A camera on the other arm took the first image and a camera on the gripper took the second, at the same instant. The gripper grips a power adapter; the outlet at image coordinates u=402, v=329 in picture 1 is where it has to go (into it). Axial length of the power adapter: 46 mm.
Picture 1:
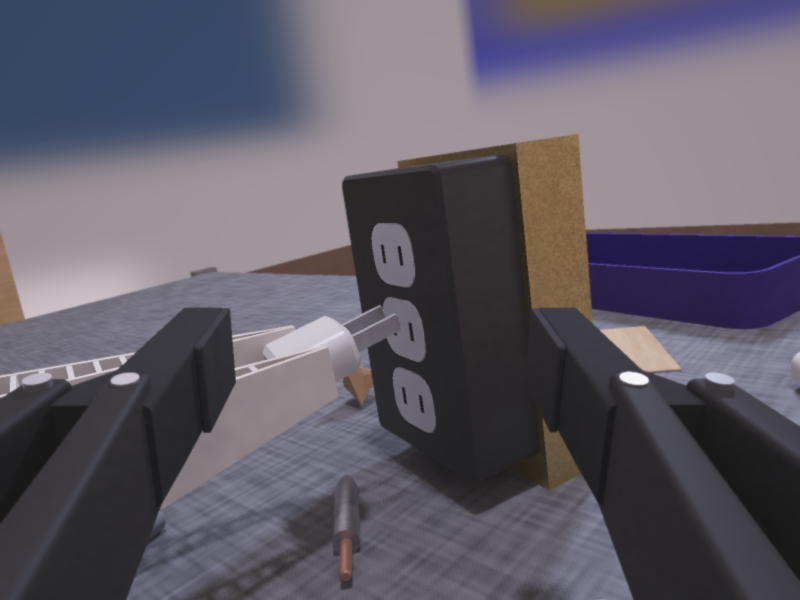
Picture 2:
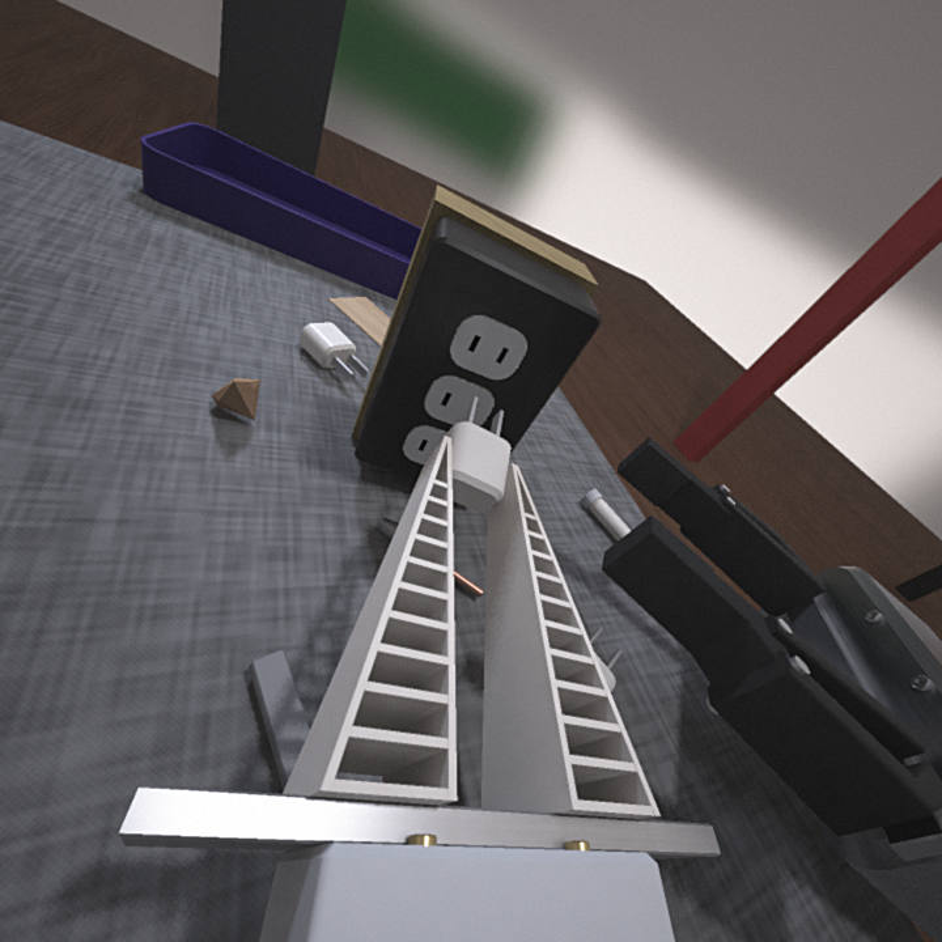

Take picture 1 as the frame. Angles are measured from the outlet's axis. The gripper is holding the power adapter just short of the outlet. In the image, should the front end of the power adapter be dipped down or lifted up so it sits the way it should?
down

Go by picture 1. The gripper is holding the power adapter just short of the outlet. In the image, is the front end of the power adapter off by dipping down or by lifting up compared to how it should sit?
up

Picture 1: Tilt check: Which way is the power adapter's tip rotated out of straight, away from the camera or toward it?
The tip is rotated 10° toward the camera.

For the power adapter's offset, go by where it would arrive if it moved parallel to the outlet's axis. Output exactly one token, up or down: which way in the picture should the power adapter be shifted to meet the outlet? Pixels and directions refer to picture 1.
down

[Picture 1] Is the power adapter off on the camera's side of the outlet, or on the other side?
the camera's side
